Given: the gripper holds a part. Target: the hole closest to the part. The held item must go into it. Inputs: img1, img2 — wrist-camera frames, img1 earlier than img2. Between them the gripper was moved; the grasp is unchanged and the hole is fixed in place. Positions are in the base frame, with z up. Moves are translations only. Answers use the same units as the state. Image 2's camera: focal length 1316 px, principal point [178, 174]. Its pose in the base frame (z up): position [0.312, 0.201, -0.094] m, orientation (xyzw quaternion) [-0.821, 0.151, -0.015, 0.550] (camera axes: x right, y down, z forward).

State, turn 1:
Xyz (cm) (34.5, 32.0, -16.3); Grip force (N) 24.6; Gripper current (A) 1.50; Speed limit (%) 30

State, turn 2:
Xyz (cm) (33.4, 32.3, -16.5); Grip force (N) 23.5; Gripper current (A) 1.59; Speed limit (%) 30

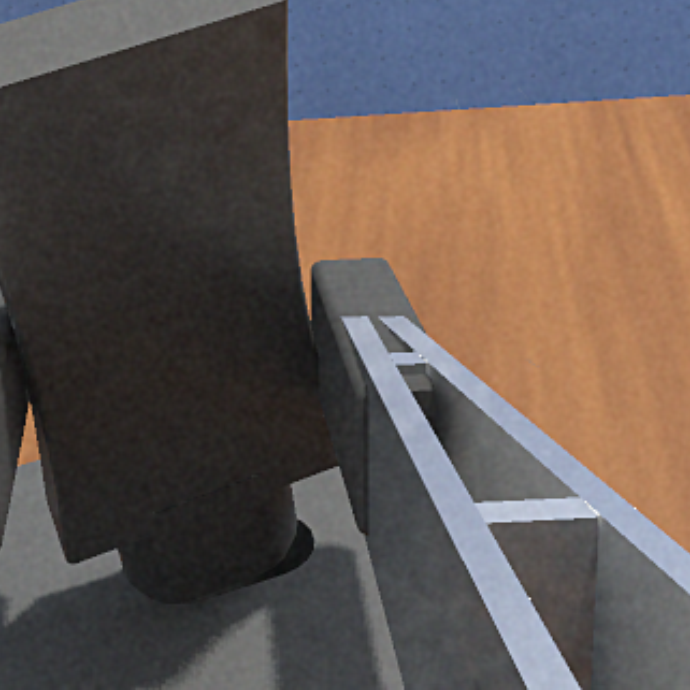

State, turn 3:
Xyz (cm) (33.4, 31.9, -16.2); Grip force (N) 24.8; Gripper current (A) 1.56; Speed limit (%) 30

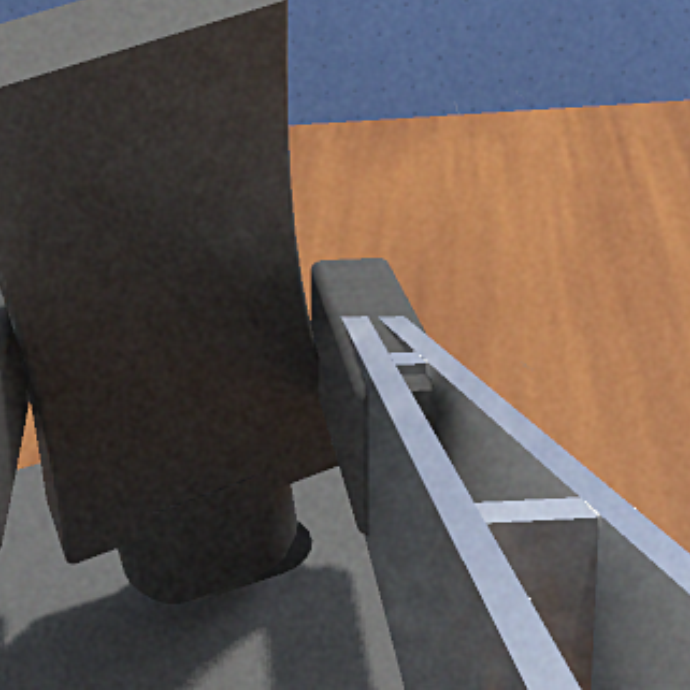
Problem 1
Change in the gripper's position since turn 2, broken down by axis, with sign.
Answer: (0.0, -0.4, 0.3)
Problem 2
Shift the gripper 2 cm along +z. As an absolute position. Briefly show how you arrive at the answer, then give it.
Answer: Now at (33.4, 31.9, -16.2)
Move by (0.0, 0.0, 2.0)
x: 33.4 + 0.0 = 33.4
y: 31.9 + 0.0 = 31.9
z: -16.2 + 2.0 = -14.2
So: (33.4, 31.9, -14.2)
